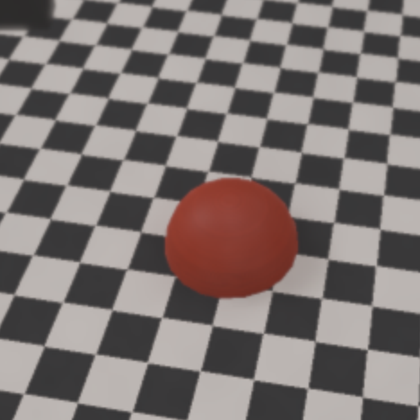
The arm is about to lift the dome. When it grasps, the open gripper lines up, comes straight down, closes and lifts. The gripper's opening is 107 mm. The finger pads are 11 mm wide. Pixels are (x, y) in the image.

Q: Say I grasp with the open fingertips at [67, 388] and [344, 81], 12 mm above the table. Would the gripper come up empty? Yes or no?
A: Yes
